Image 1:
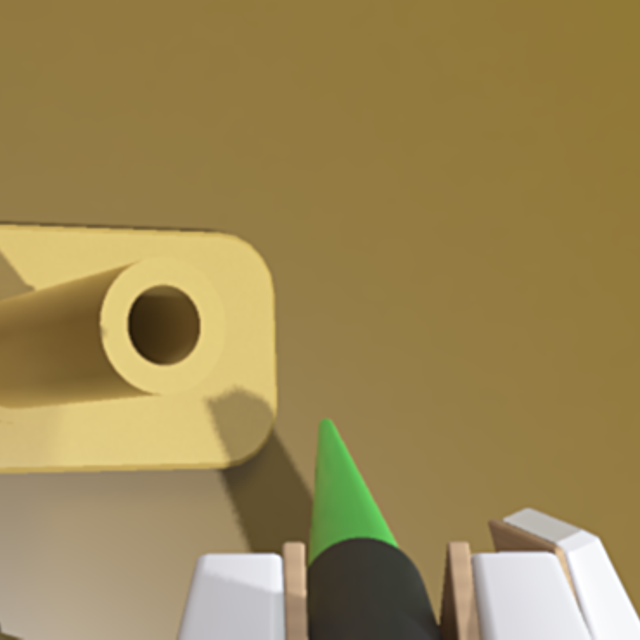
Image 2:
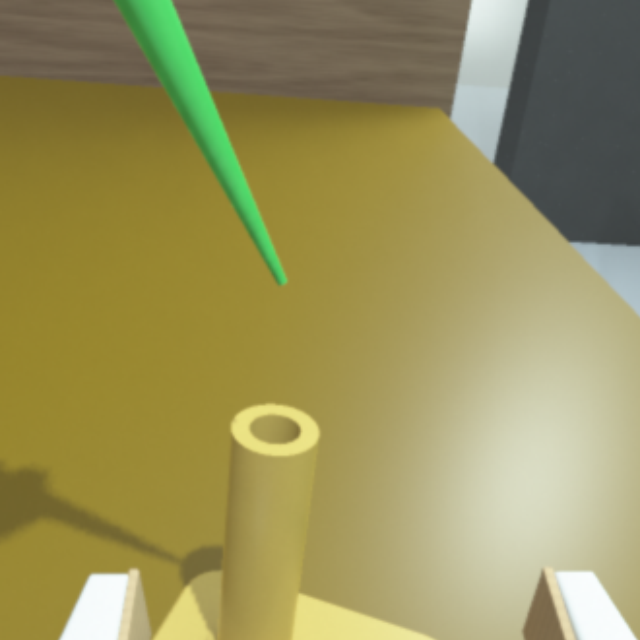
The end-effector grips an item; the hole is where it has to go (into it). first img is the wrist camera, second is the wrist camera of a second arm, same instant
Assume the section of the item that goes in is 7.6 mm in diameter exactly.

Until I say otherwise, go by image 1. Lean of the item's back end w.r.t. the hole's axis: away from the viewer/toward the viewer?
Toward

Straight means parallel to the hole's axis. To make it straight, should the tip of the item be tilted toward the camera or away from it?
The tip should be tilted 27° toward the camera.

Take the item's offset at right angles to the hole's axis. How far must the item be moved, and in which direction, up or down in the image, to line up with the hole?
12.6 mm up

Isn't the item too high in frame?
No

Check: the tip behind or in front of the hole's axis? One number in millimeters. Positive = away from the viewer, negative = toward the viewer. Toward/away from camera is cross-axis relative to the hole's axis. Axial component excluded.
+1.3

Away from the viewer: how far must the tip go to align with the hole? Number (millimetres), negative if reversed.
-1.3

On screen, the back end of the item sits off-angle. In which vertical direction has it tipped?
Down
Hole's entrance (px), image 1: [164, 325]
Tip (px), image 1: [325, 426]
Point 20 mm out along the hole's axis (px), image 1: [236, 311]
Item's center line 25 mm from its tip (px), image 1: [339, 489]
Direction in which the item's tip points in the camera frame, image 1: [0.01, 0.02, 1.00]
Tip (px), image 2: [282, 282]
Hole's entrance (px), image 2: [275, 429]
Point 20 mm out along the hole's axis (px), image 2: [284, 332]
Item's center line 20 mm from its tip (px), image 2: [223, 163]
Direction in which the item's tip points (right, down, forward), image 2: [0.40, 0.78, 0.48]
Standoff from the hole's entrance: 34.9 mm
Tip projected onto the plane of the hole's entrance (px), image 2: [264, 471]
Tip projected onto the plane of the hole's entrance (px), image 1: [186, 433]

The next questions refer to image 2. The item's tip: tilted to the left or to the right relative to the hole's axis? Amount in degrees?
28 degrees right

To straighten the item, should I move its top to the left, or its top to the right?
Top to the right
